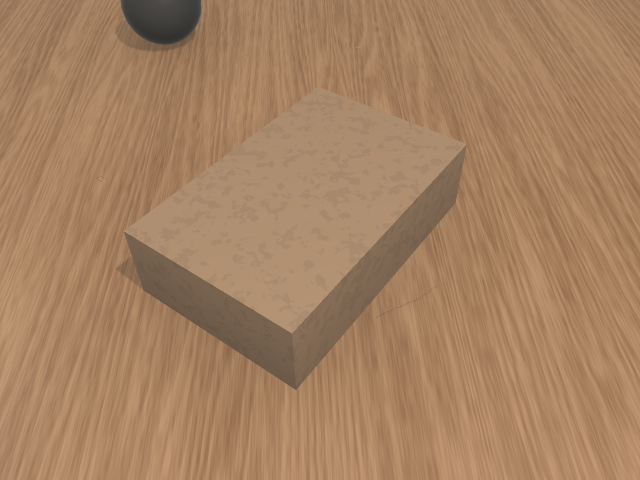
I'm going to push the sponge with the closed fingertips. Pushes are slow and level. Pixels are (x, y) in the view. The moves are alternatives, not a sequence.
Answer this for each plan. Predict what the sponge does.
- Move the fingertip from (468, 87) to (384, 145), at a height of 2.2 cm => It slides along with almost no turn.
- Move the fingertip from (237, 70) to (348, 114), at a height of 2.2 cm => It slides, and turns clockwise by about 15° (seen from above).
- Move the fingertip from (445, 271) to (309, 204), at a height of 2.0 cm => It slides along with almost no turn.
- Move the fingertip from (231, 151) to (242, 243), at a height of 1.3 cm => It slides, and turns counterclockwise by about 25° (seen from above).
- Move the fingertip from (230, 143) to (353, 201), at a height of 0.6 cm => It slides, and turns clockwise by about 25° (seen from above).
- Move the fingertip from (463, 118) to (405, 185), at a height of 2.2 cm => It slides, and turns clockwise by about 10° (seen from above).
